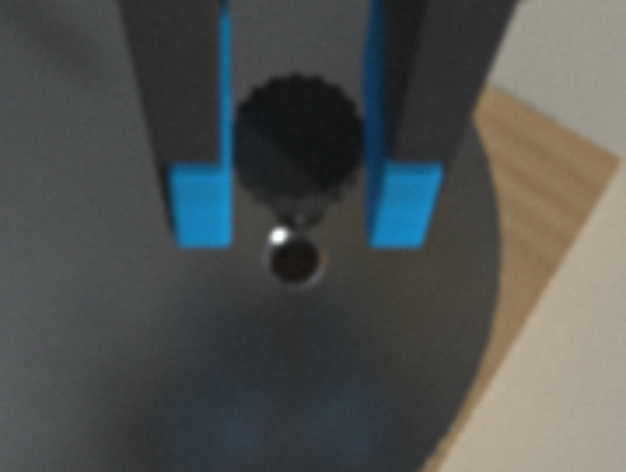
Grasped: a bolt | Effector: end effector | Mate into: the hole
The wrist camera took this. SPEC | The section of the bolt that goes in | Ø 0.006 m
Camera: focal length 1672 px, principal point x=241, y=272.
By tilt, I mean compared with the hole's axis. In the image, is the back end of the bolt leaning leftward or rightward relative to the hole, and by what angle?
Leftward, 3°
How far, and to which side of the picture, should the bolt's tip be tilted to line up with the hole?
3° to the left
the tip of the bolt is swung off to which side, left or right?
right
